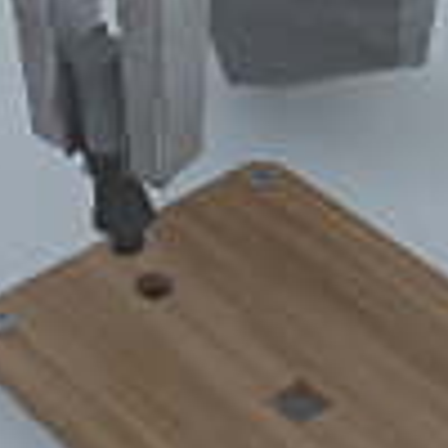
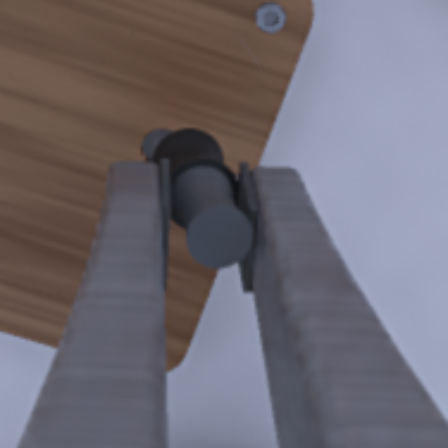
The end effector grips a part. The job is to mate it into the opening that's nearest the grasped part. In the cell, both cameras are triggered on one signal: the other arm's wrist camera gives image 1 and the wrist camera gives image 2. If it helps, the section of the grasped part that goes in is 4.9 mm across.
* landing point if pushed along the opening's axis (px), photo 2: (181, 133)
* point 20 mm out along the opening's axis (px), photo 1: (149, 172)
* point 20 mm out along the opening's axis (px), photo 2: (164, 199)
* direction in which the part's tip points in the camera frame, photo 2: [-0.09, -0.30, 0.95]
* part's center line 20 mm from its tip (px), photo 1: (108, 125)
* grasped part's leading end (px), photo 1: (128, 246)
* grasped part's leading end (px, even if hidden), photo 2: (182, 150)
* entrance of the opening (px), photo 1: (153, 285)
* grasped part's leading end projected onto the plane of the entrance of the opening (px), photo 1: (130, 288)
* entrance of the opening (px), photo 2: (162, 148)

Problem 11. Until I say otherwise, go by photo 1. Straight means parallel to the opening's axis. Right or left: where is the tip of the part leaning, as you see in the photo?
right

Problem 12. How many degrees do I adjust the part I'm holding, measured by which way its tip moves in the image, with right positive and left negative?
-5°

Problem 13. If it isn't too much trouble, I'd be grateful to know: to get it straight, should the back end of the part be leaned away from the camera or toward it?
Toward

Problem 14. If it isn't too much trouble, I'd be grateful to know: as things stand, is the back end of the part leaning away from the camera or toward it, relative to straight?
Away
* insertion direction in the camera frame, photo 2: [0.01, -0.32, 0.95]
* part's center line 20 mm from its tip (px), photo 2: (204, 202)
